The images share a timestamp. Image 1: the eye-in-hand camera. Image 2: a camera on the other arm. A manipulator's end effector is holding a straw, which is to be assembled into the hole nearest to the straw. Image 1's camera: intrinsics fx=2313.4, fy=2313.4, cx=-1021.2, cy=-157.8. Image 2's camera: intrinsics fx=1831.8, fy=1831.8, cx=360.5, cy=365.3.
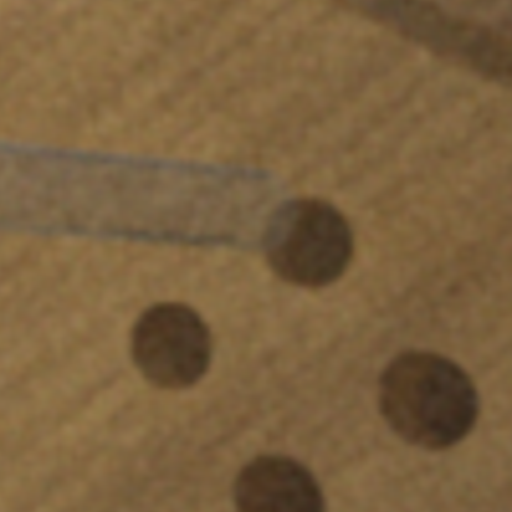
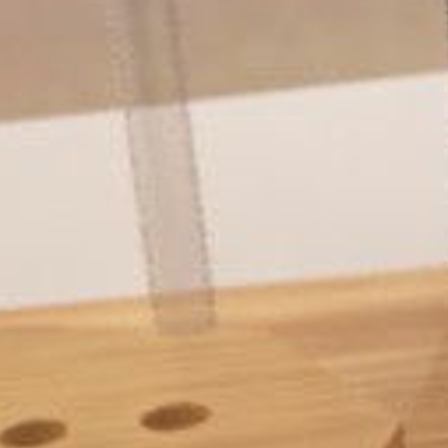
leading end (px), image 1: (255, 209)
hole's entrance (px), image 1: (306, 242)
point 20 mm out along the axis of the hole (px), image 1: (183, 224)
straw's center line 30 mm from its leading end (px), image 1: (64, 192)
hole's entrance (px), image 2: (175, 417)
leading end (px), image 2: (186, 325)
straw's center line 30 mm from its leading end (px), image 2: (152, 85)
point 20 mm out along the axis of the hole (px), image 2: (154, 263)
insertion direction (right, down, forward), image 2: [0.09, 0.93, 0.36]
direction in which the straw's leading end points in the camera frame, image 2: [0.09, 0.91, 0.41]
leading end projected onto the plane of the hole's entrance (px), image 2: (197, 412)
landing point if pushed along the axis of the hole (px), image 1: (325, 220)

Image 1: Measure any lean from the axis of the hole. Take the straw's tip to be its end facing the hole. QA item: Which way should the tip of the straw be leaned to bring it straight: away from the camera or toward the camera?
The tip should be leaned 2° toward the camera.

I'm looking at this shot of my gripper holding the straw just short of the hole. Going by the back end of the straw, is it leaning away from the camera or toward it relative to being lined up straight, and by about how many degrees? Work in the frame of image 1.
Toward the camera, 2°

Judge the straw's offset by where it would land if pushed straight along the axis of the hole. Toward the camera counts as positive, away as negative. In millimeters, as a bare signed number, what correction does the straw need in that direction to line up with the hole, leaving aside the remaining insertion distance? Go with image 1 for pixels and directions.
-2

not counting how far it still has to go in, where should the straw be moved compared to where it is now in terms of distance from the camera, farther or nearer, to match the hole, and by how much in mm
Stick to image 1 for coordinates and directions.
farther, 2 mm

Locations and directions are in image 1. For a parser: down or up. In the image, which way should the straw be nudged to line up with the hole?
down

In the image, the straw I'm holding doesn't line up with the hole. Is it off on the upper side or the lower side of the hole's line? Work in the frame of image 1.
upper

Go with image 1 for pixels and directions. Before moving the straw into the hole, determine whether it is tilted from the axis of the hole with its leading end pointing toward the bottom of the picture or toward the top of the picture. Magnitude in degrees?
up, 2 deg

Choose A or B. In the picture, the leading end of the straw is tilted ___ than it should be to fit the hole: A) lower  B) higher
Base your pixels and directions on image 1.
B
